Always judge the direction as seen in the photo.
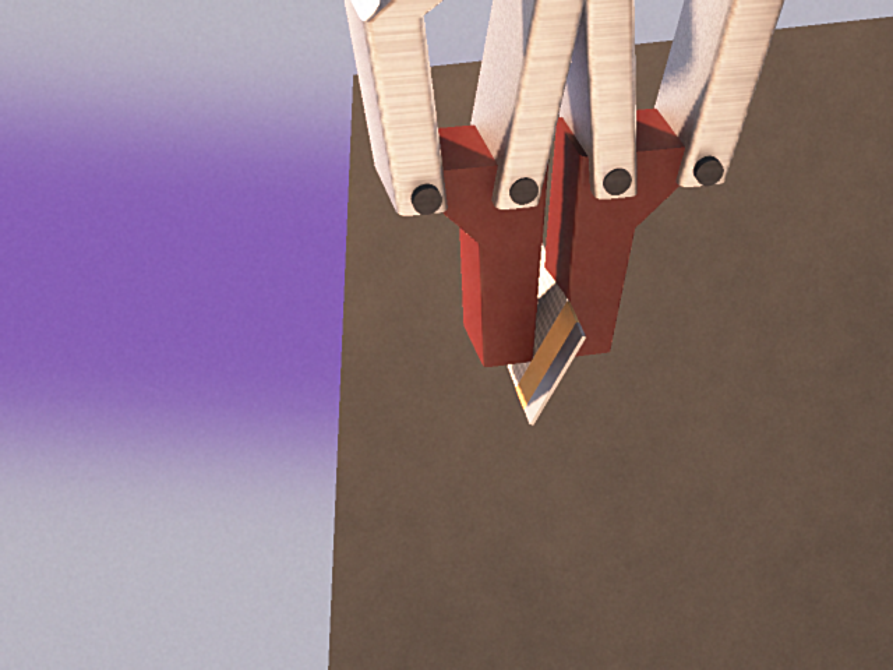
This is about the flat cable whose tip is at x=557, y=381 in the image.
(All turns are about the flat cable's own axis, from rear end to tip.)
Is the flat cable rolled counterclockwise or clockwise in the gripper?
clockwise

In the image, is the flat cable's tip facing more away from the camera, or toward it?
toward

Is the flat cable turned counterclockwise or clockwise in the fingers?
clockwise
